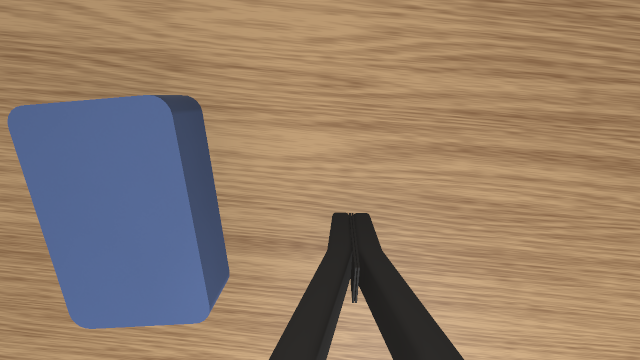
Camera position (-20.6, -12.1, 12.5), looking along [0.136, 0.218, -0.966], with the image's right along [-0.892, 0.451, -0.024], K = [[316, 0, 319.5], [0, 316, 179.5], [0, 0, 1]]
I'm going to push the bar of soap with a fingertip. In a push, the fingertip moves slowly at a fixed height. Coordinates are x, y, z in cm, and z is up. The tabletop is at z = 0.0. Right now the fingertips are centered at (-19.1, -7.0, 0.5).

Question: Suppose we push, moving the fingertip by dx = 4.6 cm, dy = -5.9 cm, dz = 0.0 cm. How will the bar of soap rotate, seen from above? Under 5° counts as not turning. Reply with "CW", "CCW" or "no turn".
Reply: CCW
